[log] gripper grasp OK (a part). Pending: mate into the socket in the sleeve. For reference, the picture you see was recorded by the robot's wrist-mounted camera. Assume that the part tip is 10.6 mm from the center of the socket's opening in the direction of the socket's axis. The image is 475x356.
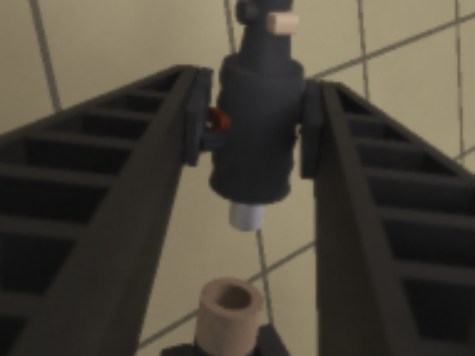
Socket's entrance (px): (232, 297)
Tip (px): (245, 222)
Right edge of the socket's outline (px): (252, 300)
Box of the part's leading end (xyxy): [228, 213, 262, 231]
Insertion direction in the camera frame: [-0.15, 0.91, 0.40]
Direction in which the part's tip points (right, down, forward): [-0.10, 0.91, 0.39]
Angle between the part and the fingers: 90 degrees
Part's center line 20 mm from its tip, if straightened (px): (263, 119)
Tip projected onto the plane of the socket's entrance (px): (236, 271)
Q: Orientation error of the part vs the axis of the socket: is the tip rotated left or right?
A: Right
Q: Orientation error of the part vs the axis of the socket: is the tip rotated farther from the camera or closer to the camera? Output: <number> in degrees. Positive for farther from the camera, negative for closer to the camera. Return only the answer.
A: 0
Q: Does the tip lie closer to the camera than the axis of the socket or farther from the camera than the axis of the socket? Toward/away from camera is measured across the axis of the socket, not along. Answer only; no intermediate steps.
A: Farther
